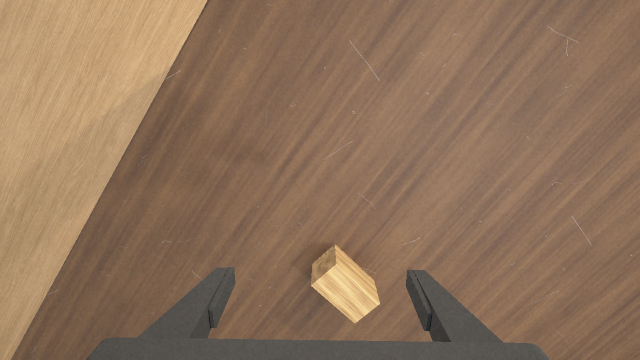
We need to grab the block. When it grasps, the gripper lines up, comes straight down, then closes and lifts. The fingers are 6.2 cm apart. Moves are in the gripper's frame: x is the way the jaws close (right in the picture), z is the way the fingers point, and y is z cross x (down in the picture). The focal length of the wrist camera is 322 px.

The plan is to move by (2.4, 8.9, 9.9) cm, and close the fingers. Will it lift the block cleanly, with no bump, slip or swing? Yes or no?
No
